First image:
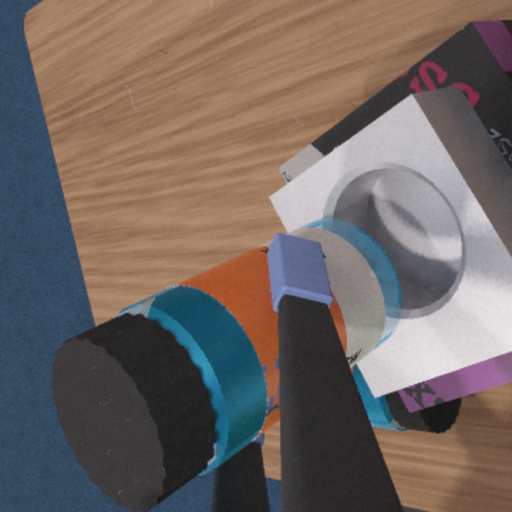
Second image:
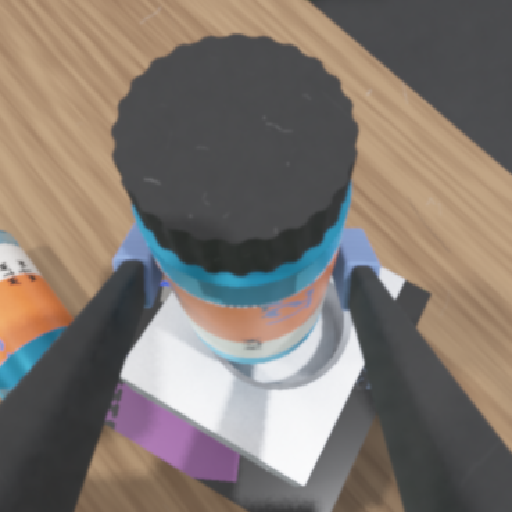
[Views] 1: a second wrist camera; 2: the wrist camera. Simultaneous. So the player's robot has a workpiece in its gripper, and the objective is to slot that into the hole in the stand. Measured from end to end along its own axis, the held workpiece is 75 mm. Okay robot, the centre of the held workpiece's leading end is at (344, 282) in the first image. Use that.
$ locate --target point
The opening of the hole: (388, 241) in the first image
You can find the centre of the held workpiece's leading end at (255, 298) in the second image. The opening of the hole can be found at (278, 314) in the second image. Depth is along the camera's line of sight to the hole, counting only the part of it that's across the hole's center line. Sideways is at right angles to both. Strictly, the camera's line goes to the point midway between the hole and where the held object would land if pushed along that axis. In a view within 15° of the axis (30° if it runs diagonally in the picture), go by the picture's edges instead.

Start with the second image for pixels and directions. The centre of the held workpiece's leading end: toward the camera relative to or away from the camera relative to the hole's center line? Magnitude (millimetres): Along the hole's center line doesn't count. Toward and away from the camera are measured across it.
toward, 1.8 mm
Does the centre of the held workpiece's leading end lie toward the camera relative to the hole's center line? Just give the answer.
yes
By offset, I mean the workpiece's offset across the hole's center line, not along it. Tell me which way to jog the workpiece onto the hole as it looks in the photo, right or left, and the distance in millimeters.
Right, 6.8 millimeters
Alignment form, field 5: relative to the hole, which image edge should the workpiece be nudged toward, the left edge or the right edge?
Right edge
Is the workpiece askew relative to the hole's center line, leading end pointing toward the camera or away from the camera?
away
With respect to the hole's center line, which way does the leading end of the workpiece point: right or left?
right
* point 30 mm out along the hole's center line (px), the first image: (319, 271)
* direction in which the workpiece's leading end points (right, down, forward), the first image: [0.70, -0.22, 0.67]
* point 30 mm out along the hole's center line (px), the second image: (286, 276)
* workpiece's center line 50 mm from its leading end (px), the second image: (245, 212)
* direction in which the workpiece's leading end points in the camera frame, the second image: [-0.04, 0.39, 0.92]
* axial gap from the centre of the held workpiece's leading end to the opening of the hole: 16.9 mm
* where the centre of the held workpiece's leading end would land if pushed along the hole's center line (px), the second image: (253, 317)
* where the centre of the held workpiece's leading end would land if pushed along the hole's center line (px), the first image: (380, 264)
